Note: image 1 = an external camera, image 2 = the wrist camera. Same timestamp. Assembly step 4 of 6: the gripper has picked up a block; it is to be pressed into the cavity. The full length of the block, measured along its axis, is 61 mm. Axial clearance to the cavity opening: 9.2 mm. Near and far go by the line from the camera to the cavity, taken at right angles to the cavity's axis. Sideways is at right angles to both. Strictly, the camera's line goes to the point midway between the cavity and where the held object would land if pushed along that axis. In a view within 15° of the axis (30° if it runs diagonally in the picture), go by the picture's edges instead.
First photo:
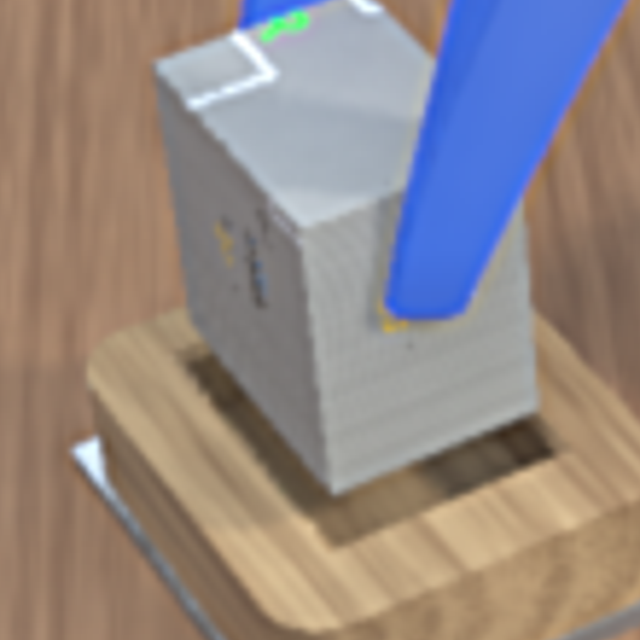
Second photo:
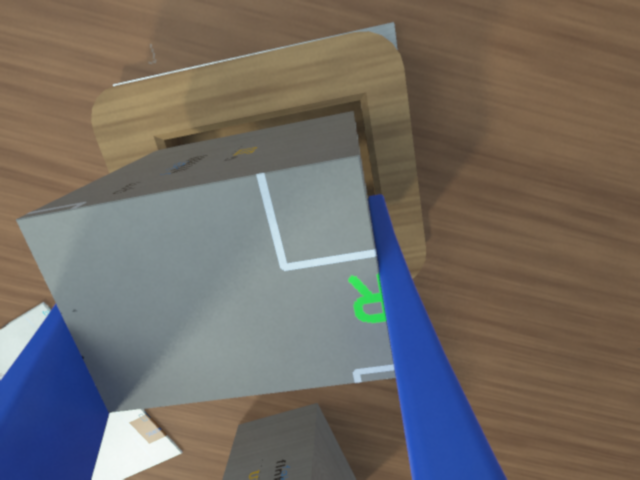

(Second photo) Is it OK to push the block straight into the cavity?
Yes. It's lined up and straight, so slide it straight in.

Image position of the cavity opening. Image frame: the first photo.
(366, 400)

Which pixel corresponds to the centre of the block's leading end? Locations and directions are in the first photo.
(361, 366)

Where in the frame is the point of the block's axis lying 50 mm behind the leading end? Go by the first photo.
(337, 152)

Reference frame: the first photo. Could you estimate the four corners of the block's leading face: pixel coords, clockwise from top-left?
(190, 323), (387, 246), (538, 410), (331, 496)

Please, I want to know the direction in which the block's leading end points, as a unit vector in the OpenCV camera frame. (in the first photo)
[0.05, 0.79, 0.61]

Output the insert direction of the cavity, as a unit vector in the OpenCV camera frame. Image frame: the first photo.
[0.05, 0.79, 0.61]

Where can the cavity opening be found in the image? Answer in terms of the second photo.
(276, 194)

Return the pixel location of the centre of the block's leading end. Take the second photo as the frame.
(269, 201)

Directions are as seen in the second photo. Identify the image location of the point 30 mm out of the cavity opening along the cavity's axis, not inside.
(259, 226)

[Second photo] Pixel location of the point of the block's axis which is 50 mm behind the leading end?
(230, 275)

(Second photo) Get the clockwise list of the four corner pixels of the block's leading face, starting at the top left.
(156, 150), (353, 111), (376, 249), (199, 277)

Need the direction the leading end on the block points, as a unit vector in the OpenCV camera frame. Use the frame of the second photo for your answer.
[0.05, -0.38, 0.92]

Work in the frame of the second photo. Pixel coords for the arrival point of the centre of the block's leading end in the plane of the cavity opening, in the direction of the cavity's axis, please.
(274, 192)

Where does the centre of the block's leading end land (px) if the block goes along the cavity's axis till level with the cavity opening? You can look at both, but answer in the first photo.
(365, 403)
